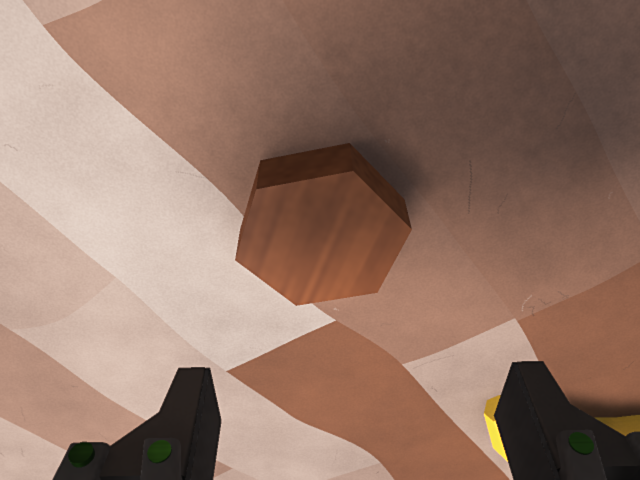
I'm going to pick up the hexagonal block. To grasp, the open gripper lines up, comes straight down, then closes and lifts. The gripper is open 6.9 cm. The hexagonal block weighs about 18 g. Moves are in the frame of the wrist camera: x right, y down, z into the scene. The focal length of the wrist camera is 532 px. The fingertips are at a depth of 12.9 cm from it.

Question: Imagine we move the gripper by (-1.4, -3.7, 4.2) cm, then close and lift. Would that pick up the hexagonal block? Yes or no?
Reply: Yes
